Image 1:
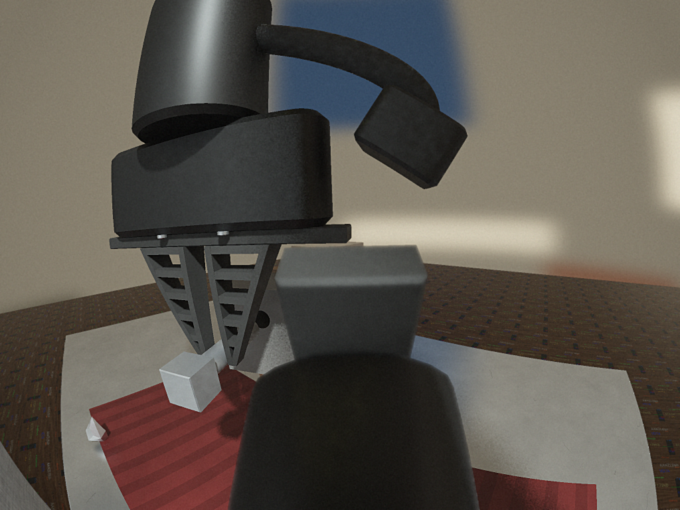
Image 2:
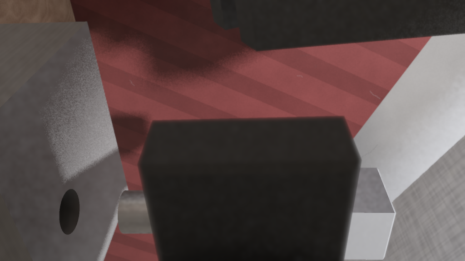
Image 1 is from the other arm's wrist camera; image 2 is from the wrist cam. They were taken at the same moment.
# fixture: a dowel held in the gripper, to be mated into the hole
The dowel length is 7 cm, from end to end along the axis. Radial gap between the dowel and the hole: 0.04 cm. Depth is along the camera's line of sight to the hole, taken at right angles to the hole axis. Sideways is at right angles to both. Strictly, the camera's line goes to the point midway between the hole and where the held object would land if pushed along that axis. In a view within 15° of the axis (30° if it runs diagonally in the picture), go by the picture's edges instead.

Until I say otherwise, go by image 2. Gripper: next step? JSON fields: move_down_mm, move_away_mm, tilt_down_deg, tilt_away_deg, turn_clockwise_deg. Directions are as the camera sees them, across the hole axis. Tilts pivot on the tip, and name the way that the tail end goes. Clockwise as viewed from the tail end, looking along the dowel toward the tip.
{"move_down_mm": 0.0, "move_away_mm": 0.0, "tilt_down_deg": 0, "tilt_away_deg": 0, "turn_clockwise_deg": 0}
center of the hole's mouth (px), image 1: (260, 319)
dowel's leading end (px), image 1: (250, 328)
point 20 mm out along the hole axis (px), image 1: (247, 331)
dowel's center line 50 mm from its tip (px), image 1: (204, 369)
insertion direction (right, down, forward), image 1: [0.16, -0.15, 0.98]
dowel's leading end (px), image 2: (124, 211)
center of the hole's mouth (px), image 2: (70, 211)
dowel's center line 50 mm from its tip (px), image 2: (306, 212)
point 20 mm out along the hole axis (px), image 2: (140, 211)
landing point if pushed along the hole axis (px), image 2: (69, 211)
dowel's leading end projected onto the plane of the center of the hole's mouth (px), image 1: (260, 319)
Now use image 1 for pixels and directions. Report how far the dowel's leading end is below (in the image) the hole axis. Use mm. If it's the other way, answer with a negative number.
0
